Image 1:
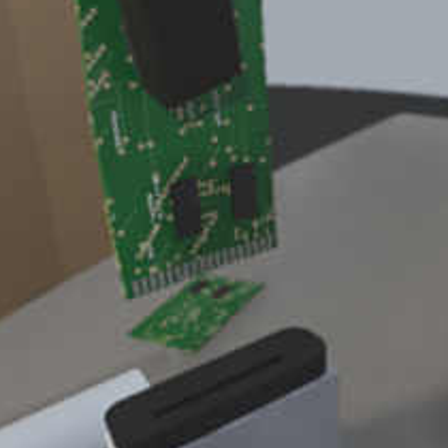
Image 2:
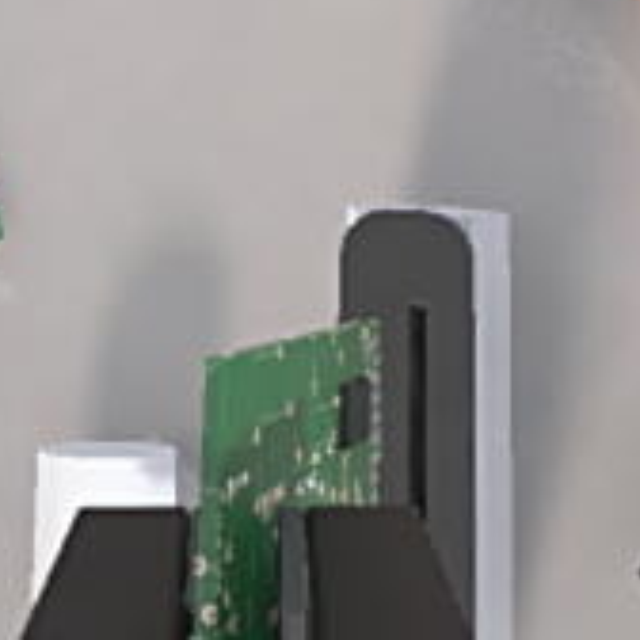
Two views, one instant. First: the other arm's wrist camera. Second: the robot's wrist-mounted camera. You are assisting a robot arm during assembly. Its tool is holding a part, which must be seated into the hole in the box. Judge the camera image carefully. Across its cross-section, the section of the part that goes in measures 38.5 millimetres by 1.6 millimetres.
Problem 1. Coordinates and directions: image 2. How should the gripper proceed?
It's lined up and straight, so guide it straight in.
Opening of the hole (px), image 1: (223, 383)
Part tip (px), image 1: (204, 271)
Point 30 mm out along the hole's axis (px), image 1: (206, 279)
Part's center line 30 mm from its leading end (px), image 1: (188, 140)
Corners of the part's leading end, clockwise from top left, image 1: (125, 298), (273, 245), (277, 247), (127, 301)
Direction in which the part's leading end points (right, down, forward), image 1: [0.03, 0.86, 0.50]
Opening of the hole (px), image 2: (417, 466)
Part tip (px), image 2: (370, 506)
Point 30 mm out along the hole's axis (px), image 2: (374, 503)
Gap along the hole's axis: 32.0 mm
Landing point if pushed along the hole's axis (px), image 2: (416, 467)
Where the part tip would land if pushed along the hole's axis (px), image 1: (222, 383)
